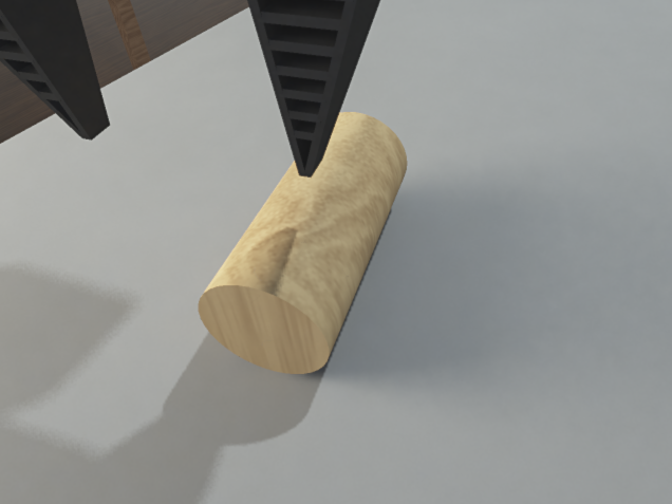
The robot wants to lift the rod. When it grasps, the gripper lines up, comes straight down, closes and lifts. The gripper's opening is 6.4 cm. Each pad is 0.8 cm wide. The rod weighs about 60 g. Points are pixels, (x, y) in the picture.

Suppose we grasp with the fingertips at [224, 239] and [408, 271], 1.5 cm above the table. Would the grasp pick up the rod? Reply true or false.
true
